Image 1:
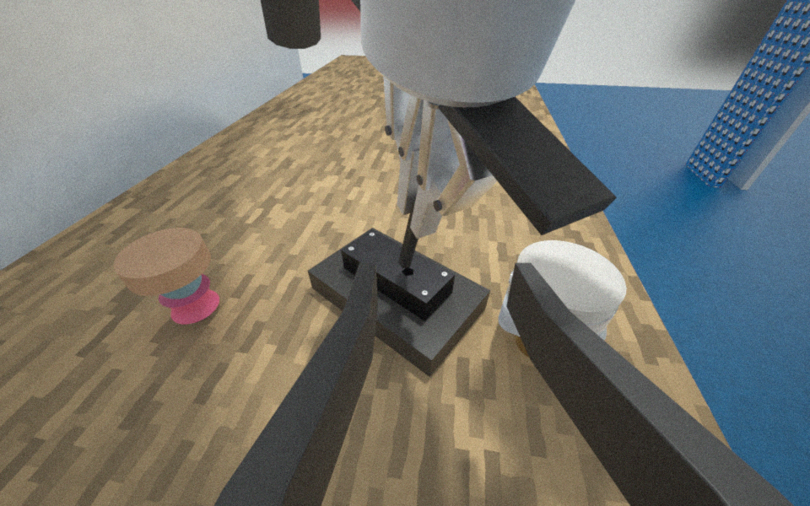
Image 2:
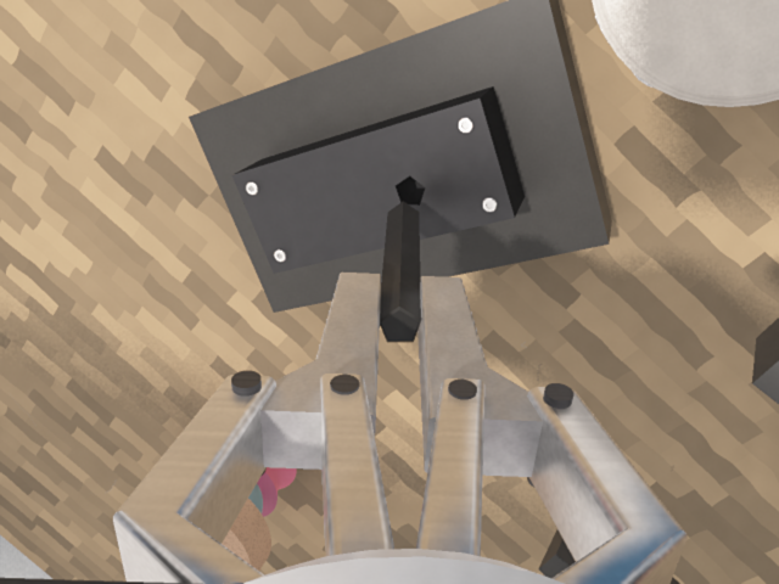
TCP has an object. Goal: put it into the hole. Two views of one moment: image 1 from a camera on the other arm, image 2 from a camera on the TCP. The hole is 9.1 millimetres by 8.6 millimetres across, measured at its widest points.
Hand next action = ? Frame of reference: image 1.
Tilt the object's rear end 8 degrees left and 15 degrees away from the camera, pivoting on its tip. Shift the object 2.4 mm right and 2.9 mm away from the camera. Then guide it straight in.
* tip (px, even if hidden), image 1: (404, 263)
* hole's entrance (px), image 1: (408, 271)
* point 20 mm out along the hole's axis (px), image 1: (408, 250)
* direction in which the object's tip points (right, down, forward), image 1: [-0.13, 0.56, 0.82]
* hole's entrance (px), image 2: (410, 191)
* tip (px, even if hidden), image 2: (403, 216)
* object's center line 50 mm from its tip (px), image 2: (400, 301)
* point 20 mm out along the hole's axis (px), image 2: (387, 214)
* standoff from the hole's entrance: 10.5 mm
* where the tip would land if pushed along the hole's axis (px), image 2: (414, 204)
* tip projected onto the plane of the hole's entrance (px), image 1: (404, 274)
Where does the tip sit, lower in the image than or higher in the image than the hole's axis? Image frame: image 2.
lower
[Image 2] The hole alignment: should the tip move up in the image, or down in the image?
up
